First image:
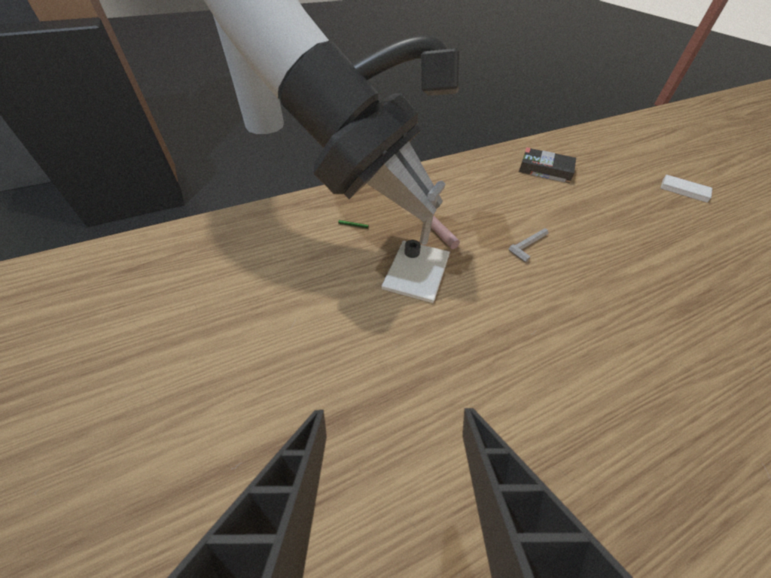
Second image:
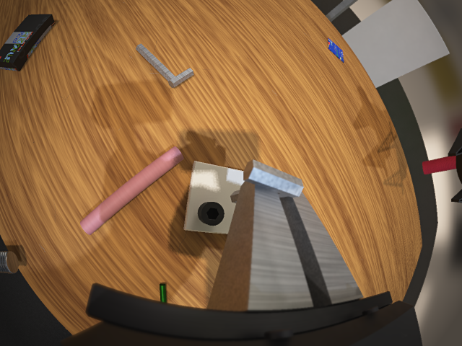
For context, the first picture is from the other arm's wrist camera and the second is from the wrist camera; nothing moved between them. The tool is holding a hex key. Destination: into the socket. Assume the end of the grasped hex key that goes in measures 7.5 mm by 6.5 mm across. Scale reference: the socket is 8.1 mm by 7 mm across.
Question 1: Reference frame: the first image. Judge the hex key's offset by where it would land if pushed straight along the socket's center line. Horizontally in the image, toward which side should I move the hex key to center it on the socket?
The left.
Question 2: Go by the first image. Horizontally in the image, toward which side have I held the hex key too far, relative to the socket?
The right.
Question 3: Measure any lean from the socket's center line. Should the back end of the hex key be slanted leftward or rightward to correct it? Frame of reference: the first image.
It should be slanted leftward.
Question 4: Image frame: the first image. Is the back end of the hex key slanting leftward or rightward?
It slants rightward.
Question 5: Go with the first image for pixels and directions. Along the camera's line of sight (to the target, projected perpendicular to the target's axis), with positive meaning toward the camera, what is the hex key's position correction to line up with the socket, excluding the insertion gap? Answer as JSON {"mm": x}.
{"mm": -10}
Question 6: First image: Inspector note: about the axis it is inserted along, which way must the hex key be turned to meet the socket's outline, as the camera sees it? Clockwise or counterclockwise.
counterclockwise
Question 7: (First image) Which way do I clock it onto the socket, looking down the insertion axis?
Counterclockwise
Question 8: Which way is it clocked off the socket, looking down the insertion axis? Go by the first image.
Clockwise
